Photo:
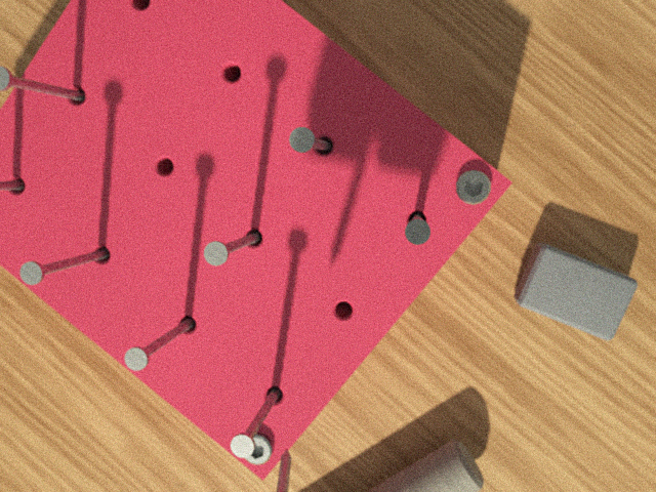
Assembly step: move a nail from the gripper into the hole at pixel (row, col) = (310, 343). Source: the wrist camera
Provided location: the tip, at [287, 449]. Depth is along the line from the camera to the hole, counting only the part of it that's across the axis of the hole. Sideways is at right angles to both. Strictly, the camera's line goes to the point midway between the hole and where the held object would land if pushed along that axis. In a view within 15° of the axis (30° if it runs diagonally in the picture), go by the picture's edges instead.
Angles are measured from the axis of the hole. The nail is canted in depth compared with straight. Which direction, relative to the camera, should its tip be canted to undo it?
Away from the camera
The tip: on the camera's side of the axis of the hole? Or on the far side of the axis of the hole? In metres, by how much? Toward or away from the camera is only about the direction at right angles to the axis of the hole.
far side, 0.022 m
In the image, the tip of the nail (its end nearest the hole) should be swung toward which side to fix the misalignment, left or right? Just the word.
right
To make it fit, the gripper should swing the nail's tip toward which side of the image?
Right
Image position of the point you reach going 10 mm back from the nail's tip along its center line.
[283, 481]
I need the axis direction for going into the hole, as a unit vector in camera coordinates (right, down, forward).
[0.13, -0.11, 0.98]
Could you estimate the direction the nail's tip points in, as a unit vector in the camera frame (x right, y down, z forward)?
[0.00, -0.23, 0.97]
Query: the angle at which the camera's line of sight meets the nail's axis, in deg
30.9 deg
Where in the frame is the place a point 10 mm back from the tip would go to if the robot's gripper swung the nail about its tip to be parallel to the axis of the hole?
[275, 475]
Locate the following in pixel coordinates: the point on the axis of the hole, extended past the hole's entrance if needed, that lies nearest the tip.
[329, 338]
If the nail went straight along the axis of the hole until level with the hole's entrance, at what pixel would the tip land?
[308, 403]
